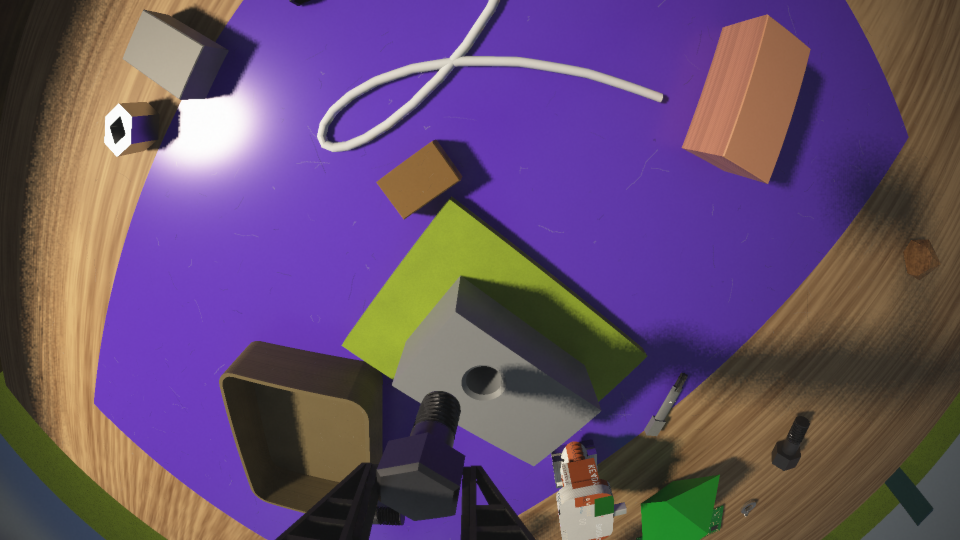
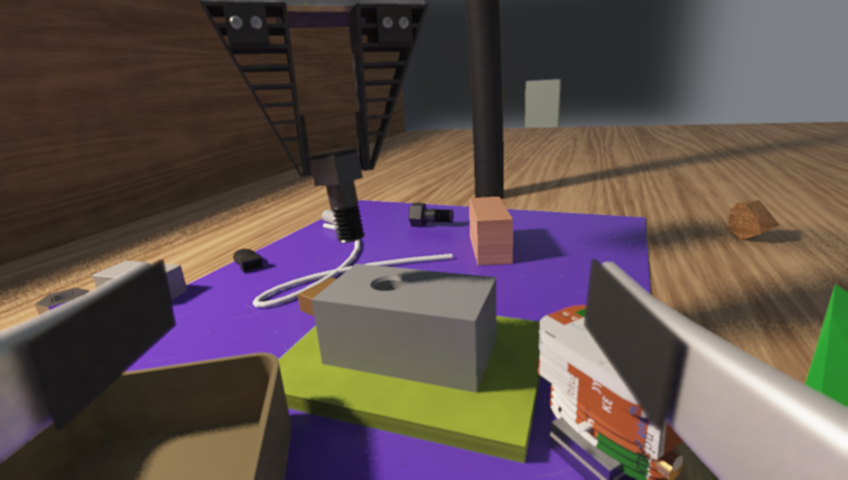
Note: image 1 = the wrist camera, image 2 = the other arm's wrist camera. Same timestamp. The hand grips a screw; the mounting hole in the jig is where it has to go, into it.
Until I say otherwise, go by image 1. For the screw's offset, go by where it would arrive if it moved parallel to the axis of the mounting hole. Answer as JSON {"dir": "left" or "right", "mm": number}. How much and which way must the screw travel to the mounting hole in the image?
{"dir": "right", "mm": 17.3}
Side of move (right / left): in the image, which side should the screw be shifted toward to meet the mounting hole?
Right
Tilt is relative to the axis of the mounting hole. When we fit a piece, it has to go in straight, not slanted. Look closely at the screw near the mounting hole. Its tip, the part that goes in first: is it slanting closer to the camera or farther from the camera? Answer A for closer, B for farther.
B
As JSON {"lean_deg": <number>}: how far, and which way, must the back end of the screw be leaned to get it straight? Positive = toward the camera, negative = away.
{"lean_deg": -3}
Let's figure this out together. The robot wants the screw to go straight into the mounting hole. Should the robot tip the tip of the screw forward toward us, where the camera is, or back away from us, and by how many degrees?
Forward toward us, 3 degrees.
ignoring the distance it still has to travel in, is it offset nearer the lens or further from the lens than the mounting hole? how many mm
nearer the lens, 7.3 mm
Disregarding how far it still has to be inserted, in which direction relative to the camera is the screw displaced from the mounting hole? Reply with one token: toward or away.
toward
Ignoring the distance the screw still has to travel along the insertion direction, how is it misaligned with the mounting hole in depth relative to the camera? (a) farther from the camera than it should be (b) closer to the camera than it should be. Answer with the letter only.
b
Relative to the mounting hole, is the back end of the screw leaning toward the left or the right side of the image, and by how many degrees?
Toward the left side, 4 degrees
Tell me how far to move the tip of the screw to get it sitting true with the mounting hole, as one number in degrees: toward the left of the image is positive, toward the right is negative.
4°
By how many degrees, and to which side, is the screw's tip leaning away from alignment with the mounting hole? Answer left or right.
4 degrees, right
